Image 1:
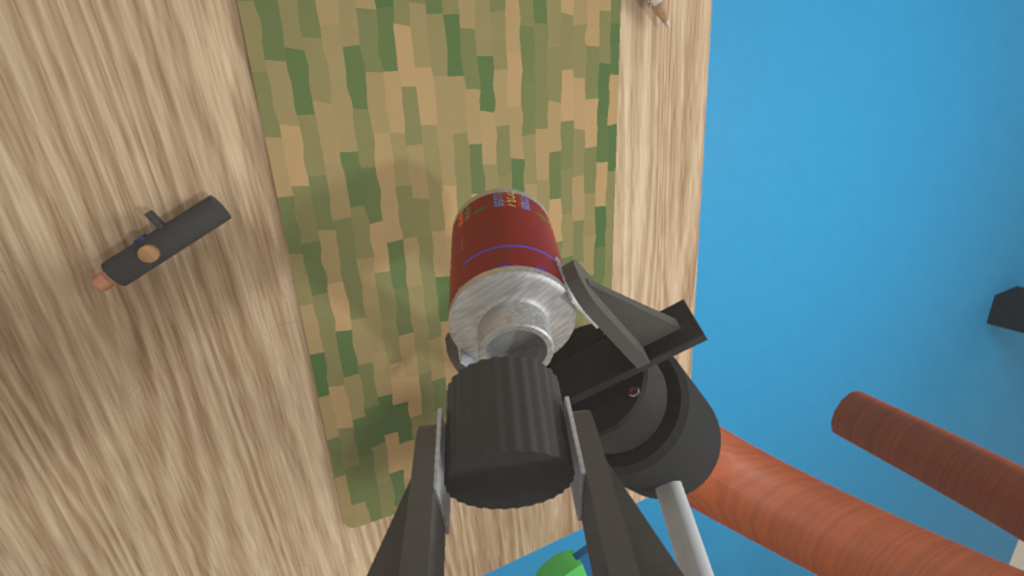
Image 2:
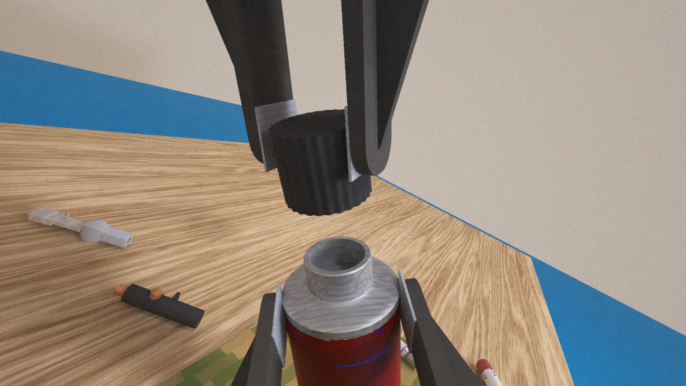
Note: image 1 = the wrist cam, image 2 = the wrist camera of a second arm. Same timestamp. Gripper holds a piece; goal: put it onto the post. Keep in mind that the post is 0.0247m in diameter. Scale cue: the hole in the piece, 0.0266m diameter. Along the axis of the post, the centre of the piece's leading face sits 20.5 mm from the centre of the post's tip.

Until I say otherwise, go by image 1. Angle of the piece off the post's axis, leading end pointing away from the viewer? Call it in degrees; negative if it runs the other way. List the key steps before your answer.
If it were straight, the piece would be seen about 50° from end-on
It's seen about 56° from end-on
Its tail end leans 56 - 50 = 6° away from the viewer, so its leading end points toward the viewer
So: -6
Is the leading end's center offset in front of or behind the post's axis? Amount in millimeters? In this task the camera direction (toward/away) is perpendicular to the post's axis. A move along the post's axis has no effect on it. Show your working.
Image 1: leading end at (503, 390), post at (516, 353)
Image 2: leading end at (328, 192), post at (337, 253)
Let g be the gap along the axis, d the offset away from image 1's camera, and s the offset to the right in image 1
s ≈ -5.1 mm
In image 1 it looks 9.9 mm out along the axis: 0.72 g + 0.69 d + 0.02 s = 9.9
In image 2 it looks 21.7 mm out along the axis: 0.83 g - 0.48 d - 0.28 s = 21.7
Solving: g = 20.5 mm, d = -6.9 mm
So: 6.9 mm in front
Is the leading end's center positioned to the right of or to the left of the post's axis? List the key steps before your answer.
Leading end at (503, 390), post at (516, 353)
Gap along the axis ≈ 20.5 mm
Pushed straight on, it lands at (498, 339)
Its miss has a component of 16.1 px to the left
Scale that way ≈ 3.13 px/mm
Offset = 16.1 / 3.13 = 5.1 mm
So: left
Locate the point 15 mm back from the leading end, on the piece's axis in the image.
(506, 440)
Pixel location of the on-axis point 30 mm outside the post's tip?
(526, 432)
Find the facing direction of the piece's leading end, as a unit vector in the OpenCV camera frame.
[-0.08, -0.68, 0.73]
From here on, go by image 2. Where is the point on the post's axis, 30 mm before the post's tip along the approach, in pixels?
(329, 175)
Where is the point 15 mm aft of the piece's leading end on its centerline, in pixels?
(322, 153)
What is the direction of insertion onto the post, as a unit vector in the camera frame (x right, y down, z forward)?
[0.08, 0.92, 0.39]
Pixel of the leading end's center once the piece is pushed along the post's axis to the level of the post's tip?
(333, 241)
